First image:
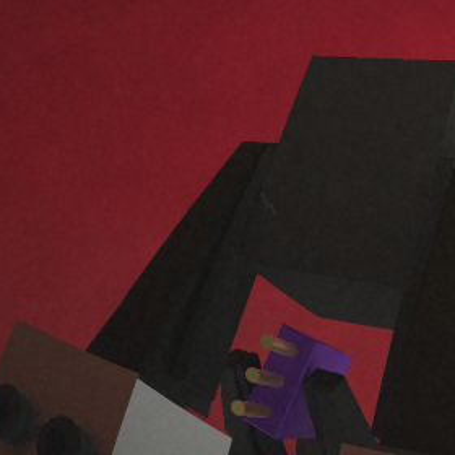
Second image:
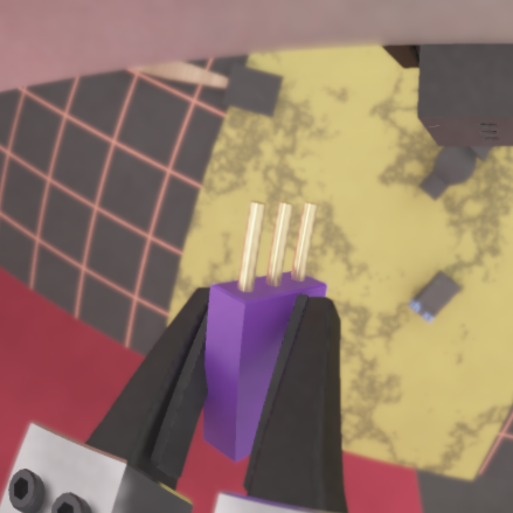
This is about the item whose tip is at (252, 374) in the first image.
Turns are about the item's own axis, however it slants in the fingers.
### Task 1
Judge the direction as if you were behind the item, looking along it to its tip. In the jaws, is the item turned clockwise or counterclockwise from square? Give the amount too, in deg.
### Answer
Counterclockwise, 15.9°

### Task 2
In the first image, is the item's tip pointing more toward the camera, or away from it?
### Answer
Toward
